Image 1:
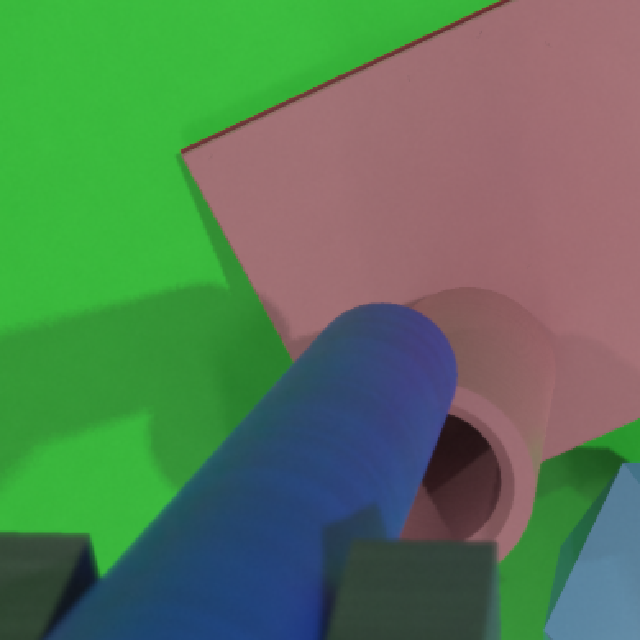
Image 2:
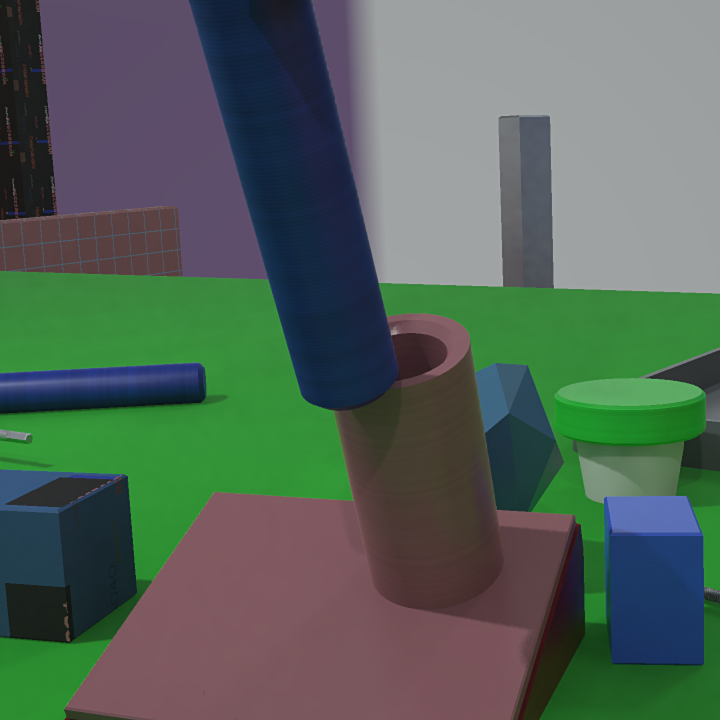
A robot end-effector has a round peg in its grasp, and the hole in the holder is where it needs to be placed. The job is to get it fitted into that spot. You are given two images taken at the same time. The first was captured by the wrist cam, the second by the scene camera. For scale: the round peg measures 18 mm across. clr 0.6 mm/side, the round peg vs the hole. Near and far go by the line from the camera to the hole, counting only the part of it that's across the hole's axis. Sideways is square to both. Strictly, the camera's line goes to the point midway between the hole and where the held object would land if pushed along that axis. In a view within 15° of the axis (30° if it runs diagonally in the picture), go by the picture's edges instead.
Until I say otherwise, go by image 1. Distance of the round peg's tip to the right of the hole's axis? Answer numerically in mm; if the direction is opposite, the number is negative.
-10.6
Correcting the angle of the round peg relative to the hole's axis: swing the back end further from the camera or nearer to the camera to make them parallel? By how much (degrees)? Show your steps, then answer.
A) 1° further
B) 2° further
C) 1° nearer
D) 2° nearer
If it were straight, the round peg would be seen about 19° from end-on
It's seen about 17° from end-on
Its back end leans 19 - 17 = 2° nearer to the camera, so its tip points further from the camera
Answer: B
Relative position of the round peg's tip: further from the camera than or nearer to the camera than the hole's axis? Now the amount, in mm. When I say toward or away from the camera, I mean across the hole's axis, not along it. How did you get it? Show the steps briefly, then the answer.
Image 1: tip at [386, 370], hole at [424, 485]
Image 2: tip at [351, 388], hole at [395, 349]
Let g be the gap along the axis, d the offset away from image 1's camera, and s the offset to the right in image 1
s ≈ -10.6 mm
In image 1 it looks -11.6 mm out along the axis: 0.38 g + 0.92 d + 0.07 s = -11.6
In image 2 it looks -5.3 mm out along the axis: 0.87 g + 0.13 d + 0.47 s = -5.3
Solving: g = 1.5 mm, d = -12.4 mm
Answer: Nearer, 12.4 mm
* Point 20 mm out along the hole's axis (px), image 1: [399, 549]
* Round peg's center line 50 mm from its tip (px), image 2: [283, 126]
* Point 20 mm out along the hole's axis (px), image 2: [377, 254]
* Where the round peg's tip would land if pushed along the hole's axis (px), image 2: [353, 395]
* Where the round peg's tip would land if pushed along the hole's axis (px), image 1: [388, 366]
